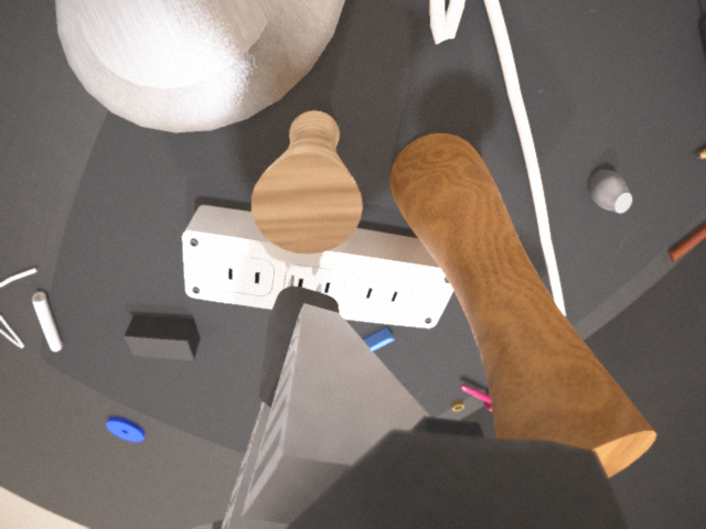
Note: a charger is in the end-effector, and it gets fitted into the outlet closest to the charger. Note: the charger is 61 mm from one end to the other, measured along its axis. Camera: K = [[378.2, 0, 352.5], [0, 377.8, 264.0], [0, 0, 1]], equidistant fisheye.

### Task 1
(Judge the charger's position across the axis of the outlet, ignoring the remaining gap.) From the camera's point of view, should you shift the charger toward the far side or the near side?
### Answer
The far side

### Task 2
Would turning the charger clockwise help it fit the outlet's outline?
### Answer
No.

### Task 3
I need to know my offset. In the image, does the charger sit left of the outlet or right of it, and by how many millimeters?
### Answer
Left of it, 4.3 mm
